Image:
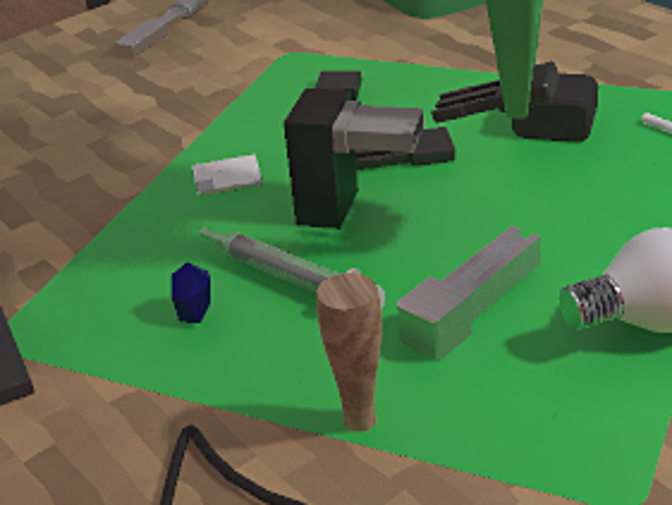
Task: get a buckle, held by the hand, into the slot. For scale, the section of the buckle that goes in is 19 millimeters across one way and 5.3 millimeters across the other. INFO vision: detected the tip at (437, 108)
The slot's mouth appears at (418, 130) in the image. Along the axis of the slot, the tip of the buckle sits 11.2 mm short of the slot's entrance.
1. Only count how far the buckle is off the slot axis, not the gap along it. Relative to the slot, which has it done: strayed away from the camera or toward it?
toward
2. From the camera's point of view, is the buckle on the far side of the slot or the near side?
The near side
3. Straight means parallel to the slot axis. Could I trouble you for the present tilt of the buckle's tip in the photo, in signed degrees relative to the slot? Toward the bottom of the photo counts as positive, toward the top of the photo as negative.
+16°
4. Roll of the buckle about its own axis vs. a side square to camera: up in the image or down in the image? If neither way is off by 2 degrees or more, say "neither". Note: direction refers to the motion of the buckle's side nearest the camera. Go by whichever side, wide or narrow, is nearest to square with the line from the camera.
Down
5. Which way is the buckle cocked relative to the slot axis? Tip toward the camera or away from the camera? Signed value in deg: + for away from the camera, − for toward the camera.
10
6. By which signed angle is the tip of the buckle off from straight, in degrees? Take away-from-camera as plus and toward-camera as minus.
+10°
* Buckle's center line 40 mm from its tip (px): (532, 85)
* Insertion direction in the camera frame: [-0.95, -0.07, 0.31]
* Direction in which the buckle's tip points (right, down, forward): [-0.86, 0.19, 0.47]
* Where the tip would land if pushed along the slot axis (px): (410, 107)
